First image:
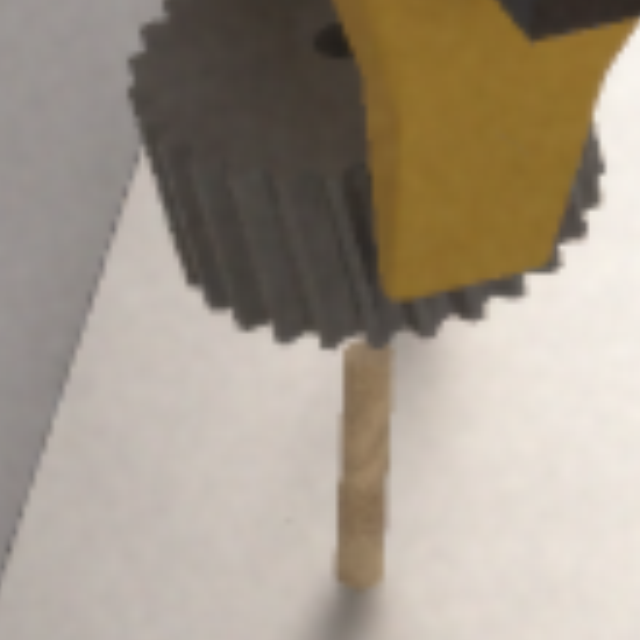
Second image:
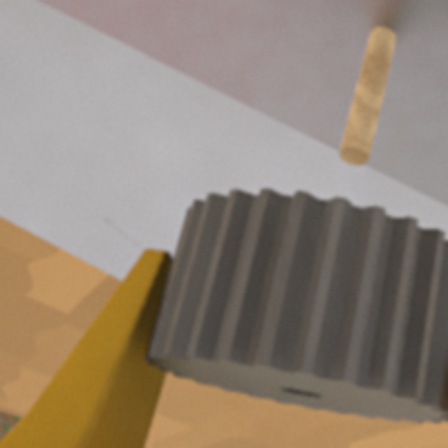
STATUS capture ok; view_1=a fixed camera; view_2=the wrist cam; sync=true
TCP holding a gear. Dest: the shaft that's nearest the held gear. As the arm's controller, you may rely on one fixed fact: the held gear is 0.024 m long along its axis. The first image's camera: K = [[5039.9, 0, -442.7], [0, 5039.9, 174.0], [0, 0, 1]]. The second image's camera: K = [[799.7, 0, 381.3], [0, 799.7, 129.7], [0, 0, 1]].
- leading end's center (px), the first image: [388, 204]
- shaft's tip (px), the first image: [369, 353]
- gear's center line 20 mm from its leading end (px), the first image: [350, 64]
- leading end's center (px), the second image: [331, 244]
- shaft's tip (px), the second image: [354, 156]
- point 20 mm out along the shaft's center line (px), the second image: [331, 249]
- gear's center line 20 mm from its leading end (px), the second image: [306, 368]
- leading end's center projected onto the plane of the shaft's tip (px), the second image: [353, 151]
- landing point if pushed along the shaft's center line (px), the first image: [381, 350]
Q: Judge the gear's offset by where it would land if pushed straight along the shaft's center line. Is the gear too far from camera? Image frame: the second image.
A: No
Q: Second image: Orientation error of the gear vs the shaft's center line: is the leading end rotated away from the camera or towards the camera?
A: towards
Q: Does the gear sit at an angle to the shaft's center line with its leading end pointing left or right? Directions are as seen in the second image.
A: left
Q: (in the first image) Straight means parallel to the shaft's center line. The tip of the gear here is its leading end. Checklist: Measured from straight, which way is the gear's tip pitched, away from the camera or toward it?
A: The tip is pitched 6° away from the camera.
